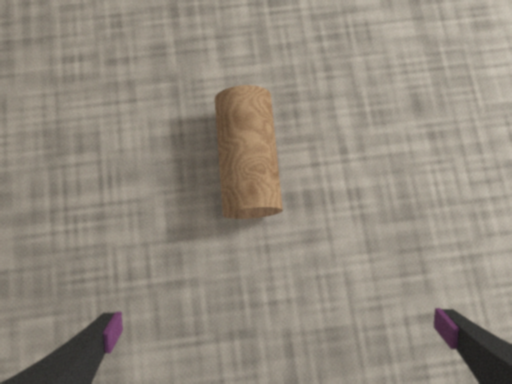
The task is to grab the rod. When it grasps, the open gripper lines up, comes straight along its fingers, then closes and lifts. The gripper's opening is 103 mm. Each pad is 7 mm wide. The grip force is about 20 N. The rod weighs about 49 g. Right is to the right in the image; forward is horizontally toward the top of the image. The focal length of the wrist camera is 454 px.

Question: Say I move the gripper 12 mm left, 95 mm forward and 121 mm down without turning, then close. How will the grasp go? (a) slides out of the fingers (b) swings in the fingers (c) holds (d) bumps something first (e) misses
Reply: c

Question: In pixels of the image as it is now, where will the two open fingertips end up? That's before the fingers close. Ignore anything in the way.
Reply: (165, 155) and (326, 155)

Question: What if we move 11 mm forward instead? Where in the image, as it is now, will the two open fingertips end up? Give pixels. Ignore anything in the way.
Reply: (124, 286) and (430, 283)

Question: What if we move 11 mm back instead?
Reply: (120, 356) and (436, 352)

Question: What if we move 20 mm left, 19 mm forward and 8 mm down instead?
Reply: (75, 265) and (364, 262)

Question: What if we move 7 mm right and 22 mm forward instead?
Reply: (148, 253) and (448, 251)

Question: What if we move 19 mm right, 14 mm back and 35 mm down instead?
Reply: (191, 352) and (447, 349)

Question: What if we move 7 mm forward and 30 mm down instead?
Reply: (144, 298) and (402, 296)
